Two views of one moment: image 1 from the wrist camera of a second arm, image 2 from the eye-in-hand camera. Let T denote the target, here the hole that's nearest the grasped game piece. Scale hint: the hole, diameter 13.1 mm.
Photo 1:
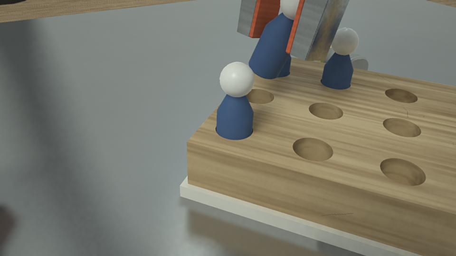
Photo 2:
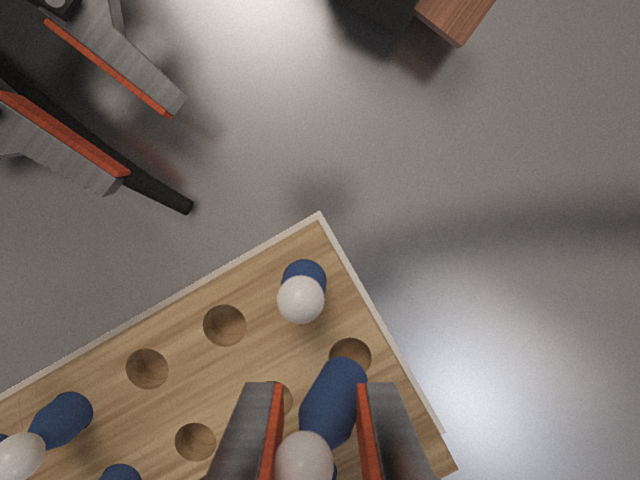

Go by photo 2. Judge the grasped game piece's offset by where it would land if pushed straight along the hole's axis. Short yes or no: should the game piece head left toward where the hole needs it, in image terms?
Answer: No
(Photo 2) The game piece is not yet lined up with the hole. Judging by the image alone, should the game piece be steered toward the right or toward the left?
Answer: Toward the right
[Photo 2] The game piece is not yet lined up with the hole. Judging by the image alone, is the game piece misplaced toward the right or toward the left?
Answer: Toward the left
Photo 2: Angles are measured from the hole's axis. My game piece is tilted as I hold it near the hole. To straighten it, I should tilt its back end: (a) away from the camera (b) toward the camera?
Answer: b
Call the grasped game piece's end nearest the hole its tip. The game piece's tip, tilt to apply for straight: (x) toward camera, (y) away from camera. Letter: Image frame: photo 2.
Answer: y
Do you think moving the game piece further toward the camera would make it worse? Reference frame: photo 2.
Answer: Yes
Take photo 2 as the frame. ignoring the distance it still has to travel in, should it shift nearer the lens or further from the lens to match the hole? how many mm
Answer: further from the lens, 1.5 mm
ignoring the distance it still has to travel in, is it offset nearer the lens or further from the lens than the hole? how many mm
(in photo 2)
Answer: nearer the lens, 1.5 mm
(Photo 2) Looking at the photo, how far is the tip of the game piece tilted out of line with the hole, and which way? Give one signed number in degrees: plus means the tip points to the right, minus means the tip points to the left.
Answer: 20.6°
